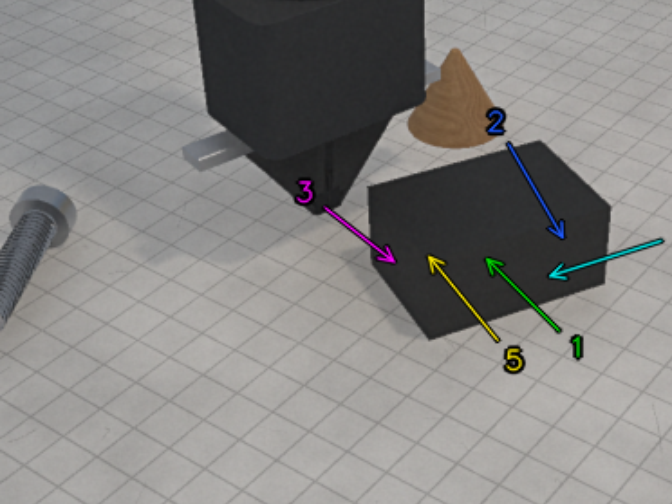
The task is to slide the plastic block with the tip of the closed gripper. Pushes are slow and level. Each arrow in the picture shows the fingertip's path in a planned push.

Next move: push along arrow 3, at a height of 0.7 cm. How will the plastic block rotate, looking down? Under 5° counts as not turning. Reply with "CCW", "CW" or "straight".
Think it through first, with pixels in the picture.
The push goes from [325, 207] to [393, 261].
In the picture, it goes mostly right.
The center of mass is at [487, 235]. Projected to the push's height, it's at [486, 260].
The push's line passes below the center of mass.
Pushing right, below the center of mass, turns it counterclockwise.
Answer: CCW
